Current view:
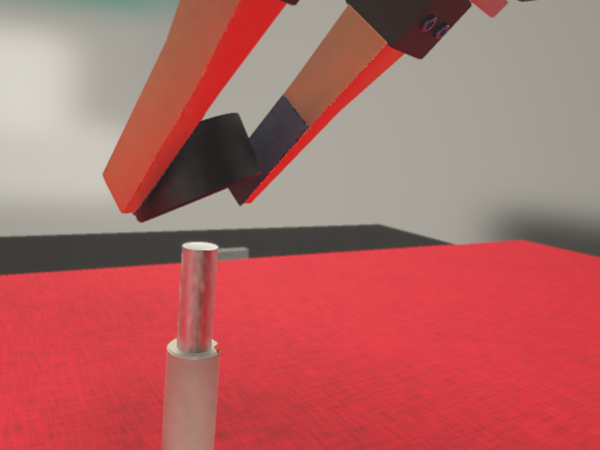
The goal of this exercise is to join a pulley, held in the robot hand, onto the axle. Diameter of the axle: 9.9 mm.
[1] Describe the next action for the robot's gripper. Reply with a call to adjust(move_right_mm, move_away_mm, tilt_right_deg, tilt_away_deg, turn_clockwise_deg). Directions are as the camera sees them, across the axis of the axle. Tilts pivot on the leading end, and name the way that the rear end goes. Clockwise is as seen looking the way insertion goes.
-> adjust(0.4, 6.7, 26, -7, 0)
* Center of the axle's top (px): [200, 246]
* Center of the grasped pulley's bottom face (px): [201, 198]
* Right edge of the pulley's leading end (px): [262, 173]
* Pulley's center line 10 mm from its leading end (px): [187, 163]
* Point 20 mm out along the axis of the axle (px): [204, 175]
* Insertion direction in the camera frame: [-0.07, 0.99, 0.10]
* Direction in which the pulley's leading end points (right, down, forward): [0.38, 0.93, 0.02]
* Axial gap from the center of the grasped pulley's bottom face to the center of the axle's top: 14.5 mm
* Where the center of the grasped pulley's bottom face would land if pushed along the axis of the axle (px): [198, 252]
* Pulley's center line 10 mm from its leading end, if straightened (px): [204, 160]
